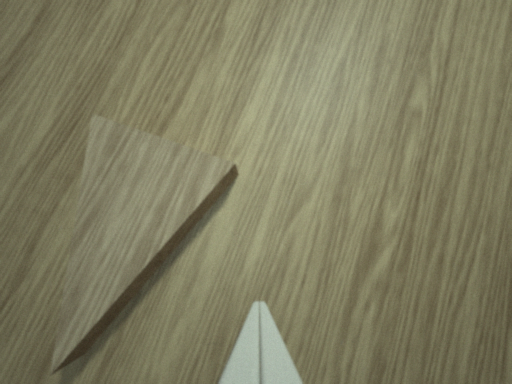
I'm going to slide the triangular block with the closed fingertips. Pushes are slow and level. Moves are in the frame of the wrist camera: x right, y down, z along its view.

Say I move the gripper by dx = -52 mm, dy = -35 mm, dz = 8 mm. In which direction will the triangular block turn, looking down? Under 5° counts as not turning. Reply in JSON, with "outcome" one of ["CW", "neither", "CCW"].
{"outcome": "neither"}
